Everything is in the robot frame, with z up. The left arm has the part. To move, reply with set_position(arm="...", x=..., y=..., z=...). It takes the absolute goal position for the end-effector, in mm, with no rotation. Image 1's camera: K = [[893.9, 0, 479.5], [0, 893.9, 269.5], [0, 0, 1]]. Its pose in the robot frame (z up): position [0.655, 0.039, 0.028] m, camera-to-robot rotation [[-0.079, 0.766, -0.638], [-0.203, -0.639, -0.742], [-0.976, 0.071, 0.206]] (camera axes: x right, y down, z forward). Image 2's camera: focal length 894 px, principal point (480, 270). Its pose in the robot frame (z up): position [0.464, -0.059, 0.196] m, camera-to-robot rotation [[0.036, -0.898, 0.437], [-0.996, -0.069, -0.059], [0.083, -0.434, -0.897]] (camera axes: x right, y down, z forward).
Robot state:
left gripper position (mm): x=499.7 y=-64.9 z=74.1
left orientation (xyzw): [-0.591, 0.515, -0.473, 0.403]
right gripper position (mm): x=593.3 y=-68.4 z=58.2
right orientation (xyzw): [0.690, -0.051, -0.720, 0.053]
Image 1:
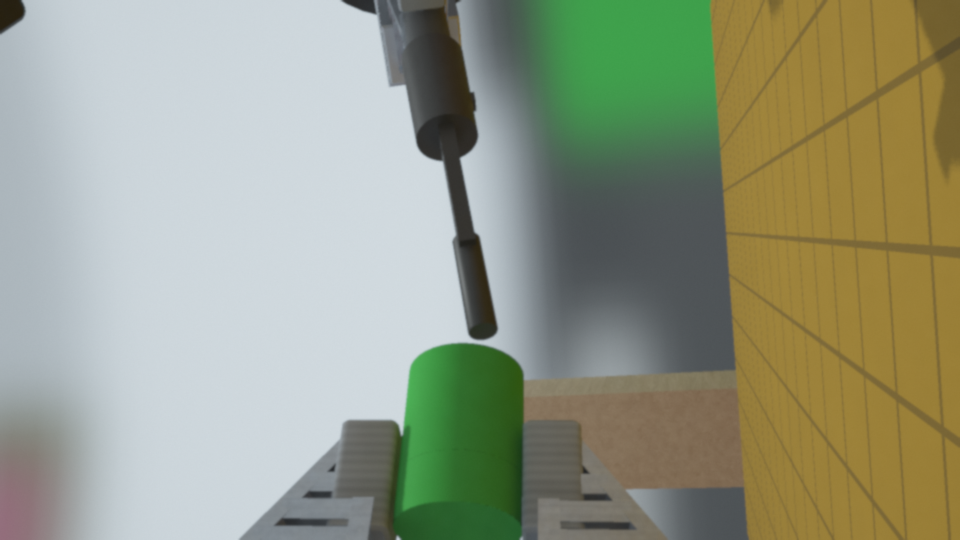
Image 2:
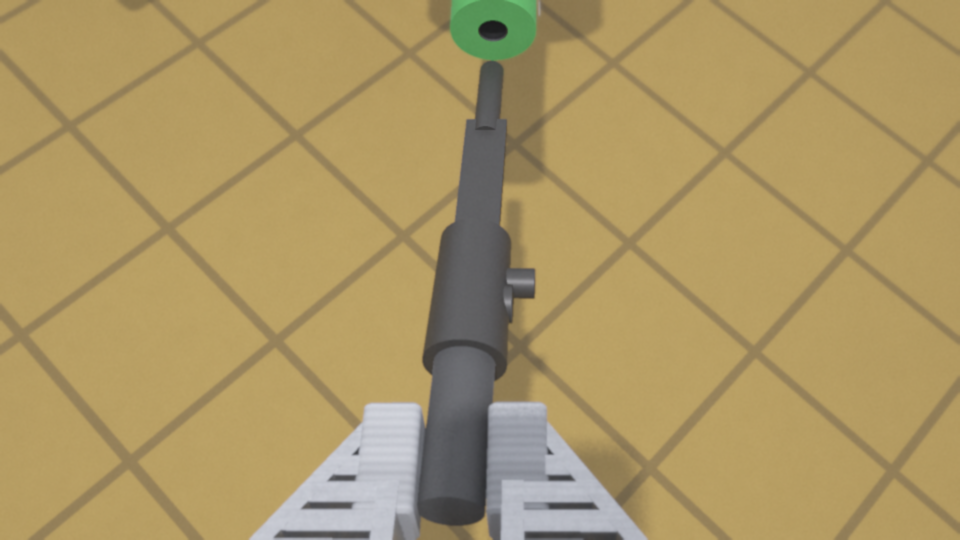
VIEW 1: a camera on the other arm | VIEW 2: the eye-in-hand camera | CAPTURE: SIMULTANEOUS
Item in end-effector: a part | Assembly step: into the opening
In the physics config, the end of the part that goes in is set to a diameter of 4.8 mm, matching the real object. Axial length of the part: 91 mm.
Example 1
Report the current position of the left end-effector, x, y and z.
x=499.7 y=-64.9 z=74.1
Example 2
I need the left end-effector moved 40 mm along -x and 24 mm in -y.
set_position(arm="left", x=459.7, y=-88.9, z=74.1)
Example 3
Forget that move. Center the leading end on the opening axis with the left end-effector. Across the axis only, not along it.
set_position(arm="left", x=499.8, y=-64.7, z=76.3)
